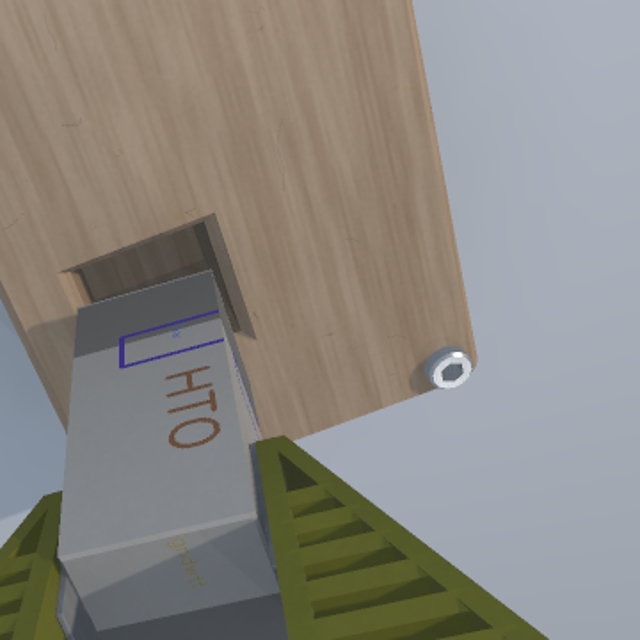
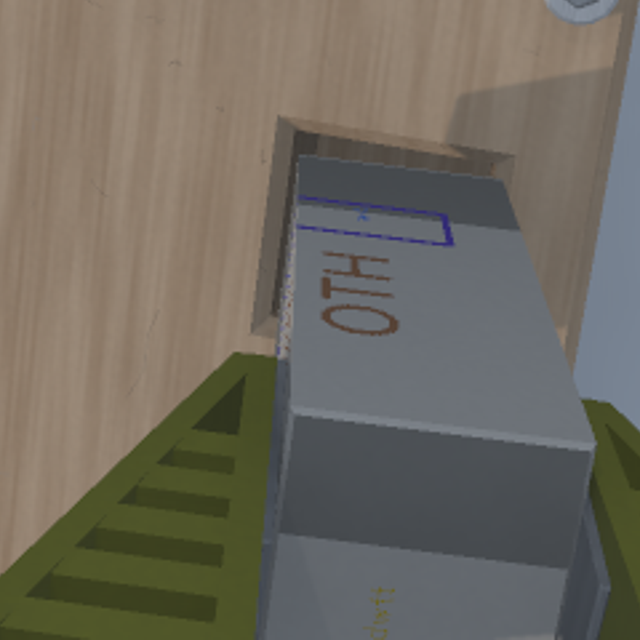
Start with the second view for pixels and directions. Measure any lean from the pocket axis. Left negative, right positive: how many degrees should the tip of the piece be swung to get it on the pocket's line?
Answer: 9°
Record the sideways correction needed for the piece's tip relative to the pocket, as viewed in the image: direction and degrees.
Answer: Right, 9°
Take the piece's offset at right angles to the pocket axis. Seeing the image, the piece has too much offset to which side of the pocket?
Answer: The right
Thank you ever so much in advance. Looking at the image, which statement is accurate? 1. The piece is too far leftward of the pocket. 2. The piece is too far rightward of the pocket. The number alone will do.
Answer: 2
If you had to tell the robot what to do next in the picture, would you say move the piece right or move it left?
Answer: I'd say move it left.
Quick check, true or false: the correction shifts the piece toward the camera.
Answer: False
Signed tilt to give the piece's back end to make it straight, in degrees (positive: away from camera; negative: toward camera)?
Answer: -2°
